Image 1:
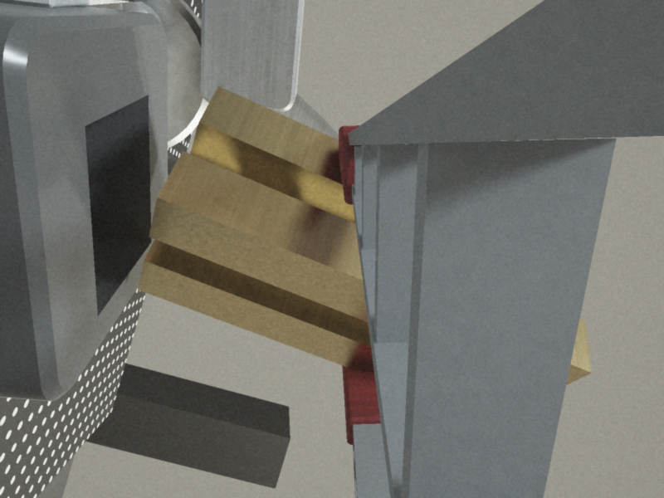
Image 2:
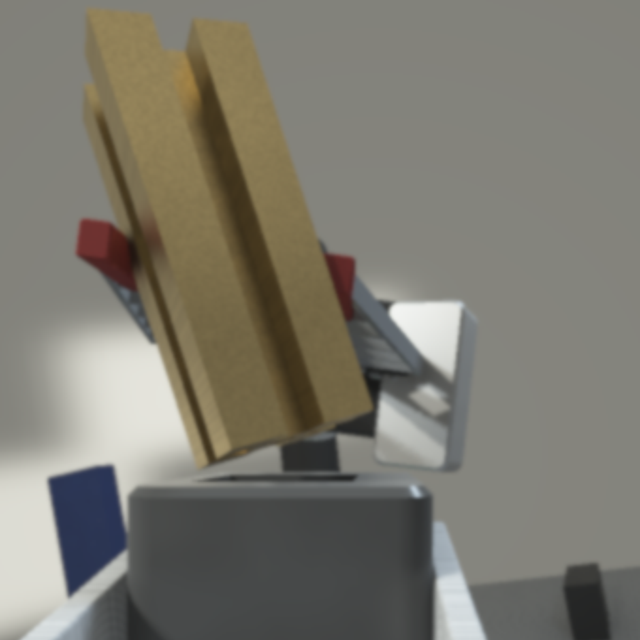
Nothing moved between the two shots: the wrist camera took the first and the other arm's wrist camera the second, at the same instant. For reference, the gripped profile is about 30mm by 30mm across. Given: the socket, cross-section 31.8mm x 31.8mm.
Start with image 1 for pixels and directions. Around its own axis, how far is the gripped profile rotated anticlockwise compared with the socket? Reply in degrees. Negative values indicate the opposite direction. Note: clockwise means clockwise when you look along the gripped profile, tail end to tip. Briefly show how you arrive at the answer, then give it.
Across its tip, its midline runs from [146, 249] to [203, 140]
Matched to the socket, that would run from [155, 217] to [193, 169]
So it's rolled about 29° anticlockwise
So: 29

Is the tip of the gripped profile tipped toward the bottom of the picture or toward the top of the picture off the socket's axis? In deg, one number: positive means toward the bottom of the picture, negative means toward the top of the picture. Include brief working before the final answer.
Tip at [177, 189]
30 mm back along its center line: [319, 248]
If it were straight, that would be at [331, 205]
The difference has a component of 44.1 px toward the bottom of the picture
At about 5.03 px/mm, that's 44.1 / 5.03 = 8.8 mm
Its tail end leans asin(8.8 / 30) = 17° that way, so its tip points toward the top of the picture
So: -17

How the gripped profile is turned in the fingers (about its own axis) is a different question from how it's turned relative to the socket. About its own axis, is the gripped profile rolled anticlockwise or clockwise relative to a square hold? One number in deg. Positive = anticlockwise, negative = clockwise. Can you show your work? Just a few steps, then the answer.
Across its tip, its midline runs from [146, 249] to [203, 140]
Square in the fingers, that would run from [155, 218] to [194, 167]
So it's rolled about 28° anticlockwise
So: 28

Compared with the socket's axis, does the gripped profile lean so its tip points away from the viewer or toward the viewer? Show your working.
If it were straight, the gripped profile would be seen about 77° from end-on
It's seen about 84° from end-on
Its tail end leans 84 - 77 = 7° away from the viewer, so its tip points toward the viewer
So: toward

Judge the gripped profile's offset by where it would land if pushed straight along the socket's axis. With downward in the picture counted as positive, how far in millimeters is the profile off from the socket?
-2.2 mm

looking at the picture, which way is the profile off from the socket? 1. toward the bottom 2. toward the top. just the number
2

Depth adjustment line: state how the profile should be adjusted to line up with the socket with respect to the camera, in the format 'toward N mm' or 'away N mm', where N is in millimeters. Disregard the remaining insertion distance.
toward 5.4 mm
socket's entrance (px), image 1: [125, 196]
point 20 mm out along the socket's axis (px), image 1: [235, 207]
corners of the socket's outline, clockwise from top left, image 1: [84, 126], [148, 94], [151, 242], [97, 316]
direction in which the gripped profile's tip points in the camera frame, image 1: [-0.91, -0.37, -0.18]
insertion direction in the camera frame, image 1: [-0.99, -0.10, -0.05]
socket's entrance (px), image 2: [284, 477]
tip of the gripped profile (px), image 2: [281, 441]
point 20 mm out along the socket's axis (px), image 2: [284, 387]
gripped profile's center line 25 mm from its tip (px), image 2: [244, 328]
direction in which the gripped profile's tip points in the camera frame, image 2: [0.31, 0.95, 0.00]
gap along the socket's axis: 8.0 mm
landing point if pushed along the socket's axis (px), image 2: [281, 479]
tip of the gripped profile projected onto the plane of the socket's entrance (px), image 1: [135, 185]

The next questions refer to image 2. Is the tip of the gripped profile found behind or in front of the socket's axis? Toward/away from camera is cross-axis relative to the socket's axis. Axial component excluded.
in front

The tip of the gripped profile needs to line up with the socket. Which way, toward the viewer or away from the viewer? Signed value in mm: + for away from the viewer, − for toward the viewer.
5.8

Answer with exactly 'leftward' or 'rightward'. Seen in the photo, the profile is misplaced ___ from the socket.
leftward

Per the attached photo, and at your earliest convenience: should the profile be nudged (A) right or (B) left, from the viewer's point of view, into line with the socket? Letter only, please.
A

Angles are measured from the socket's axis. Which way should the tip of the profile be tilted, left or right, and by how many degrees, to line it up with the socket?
Left, 18 degrees

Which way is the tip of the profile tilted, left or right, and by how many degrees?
Right, 18 degrees
